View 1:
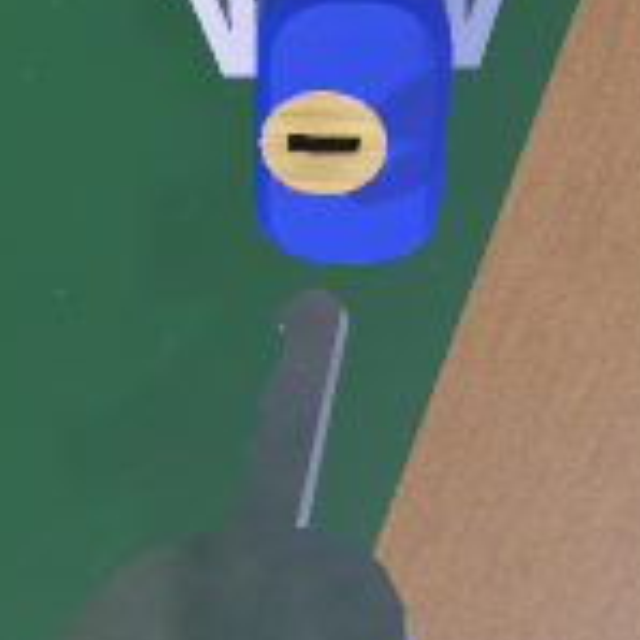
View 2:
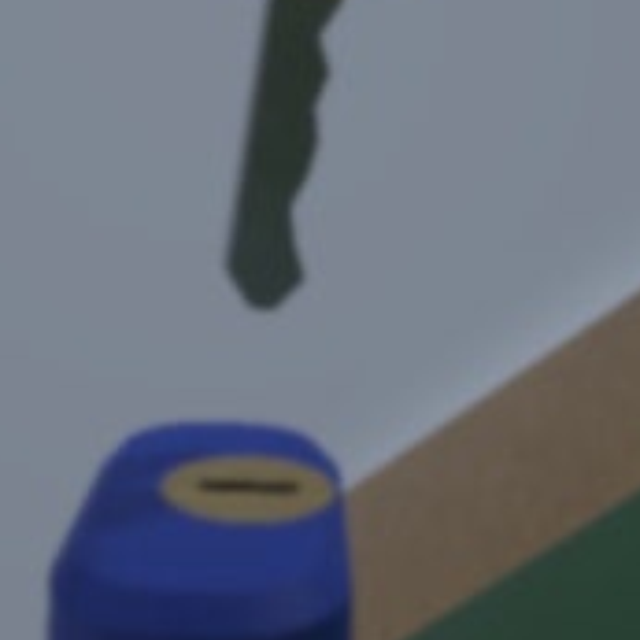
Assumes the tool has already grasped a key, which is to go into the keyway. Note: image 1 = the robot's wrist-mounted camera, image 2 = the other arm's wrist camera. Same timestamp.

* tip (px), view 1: [315, 296]
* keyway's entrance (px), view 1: [323, 144]
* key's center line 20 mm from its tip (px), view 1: [278, 447]
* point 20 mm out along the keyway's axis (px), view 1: [324, 277]
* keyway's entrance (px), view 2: [247, 487]
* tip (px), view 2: [259, 306]
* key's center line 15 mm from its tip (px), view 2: [286, 135]
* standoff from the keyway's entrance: 11.5 mm
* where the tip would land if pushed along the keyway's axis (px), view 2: [259, 442]
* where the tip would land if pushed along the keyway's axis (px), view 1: [315, 221]

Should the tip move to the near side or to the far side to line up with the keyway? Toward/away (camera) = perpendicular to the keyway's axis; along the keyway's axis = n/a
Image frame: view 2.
near side

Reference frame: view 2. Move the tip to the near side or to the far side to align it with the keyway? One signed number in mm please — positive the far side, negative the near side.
-10.2

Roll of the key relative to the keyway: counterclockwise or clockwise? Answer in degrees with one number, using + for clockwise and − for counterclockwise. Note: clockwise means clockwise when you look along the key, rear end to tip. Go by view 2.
-19

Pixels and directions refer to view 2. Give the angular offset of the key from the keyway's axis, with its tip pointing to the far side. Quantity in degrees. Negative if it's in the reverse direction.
+4

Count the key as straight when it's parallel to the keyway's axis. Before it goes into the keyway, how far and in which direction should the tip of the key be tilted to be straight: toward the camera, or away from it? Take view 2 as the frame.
4° toward the camera
